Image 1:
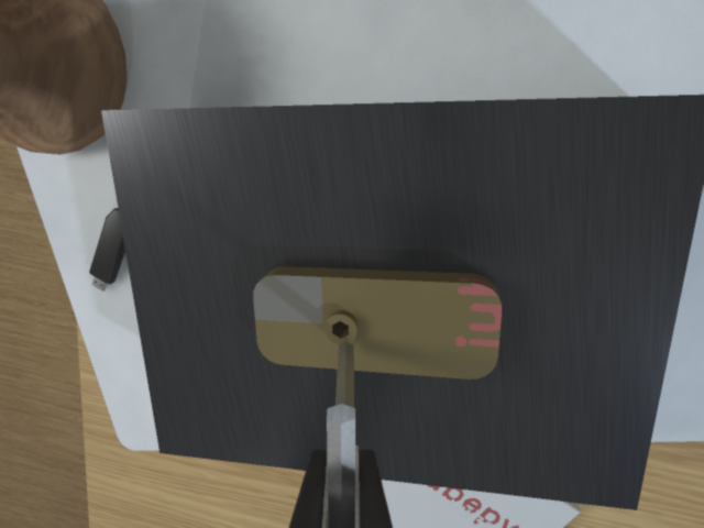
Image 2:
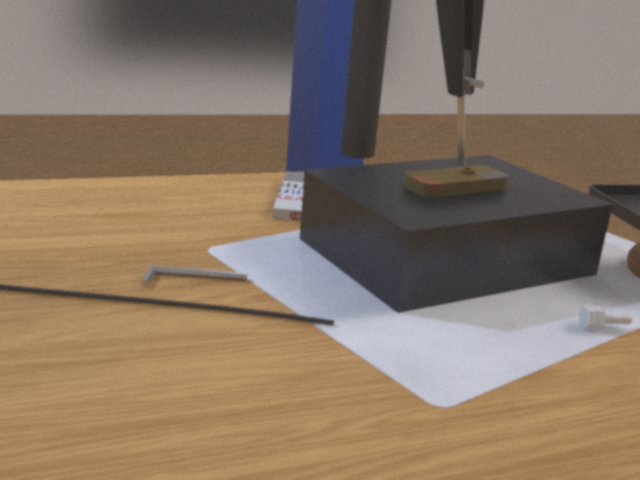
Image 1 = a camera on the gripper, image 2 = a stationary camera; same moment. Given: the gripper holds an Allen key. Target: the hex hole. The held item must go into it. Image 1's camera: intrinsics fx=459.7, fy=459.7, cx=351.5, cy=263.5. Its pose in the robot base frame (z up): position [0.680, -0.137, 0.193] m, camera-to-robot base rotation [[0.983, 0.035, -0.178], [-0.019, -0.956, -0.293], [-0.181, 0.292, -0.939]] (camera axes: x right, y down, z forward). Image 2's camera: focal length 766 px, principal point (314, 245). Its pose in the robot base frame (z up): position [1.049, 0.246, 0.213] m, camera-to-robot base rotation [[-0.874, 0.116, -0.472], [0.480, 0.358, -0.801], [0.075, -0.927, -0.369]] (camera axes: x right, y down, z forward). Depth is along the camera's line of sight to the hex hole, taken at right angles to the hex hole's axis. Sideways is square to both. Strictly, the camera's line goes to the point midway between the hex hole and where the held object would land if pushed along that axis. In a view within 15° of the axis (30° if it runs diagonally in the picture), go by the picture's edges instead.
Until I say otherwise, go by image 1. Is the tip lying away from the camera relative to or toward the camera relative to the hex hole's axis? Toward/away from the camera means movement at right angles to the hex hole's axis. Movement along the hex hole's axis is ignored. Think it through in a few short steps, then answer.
Image 1: tip at (346, 348), hex hole at (340, 329)
Image 2: tip at (461, 164), hex hole at (468, 168)
Let g be the gap along the axis, d the offset away from image 1's camera, and s the offset to the right in image 1
s ≈ 4.3 mm
In image 1 it looks 4.8 mm out along the axis: 0.47 g + 0.88 d - 0.03 s = 4.8
In image 2 it looks 2.6 mm out along the axis: 0.97 g + 0.24 d - 0.08 s = 2.6
Solving: g = 1.9 mm, d = 4.6 mm
Answer: away

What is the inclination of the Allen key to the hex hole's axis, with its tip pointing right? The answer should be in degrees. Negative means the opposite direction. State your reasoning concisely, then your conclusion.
Tip at (346, 348)
50 mm back along its center line: (343, 451)
If it were straight, that would be at (305, 447)
The difference has a component of 36.7 px right
At about 4.28 px/mm, that's 36.7 / 4.28 = 8.6 mm
Its tail end leans asin(8.6 / 50) = 10° that way, so its tip points left
Answer: -10

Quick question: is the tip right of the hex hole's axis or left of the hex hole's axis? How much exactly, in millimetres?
right, 4.3 mm

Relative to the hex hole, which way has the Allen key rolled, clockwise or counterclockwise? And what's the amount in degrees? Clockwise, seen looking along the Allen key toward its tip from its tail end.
clockwise, 1°
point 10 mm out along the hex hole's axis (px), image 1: (334, 343)
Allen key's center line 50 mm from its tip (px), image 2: (461, 103)
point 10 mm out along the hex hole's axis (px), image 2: (470, 156)
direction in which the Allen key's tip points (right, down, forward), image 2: [0.09, 0.90, 0.44]
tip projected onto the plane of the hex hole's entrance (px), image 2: (461, 167)
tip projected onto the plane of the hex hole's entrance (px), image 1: (347, 346)
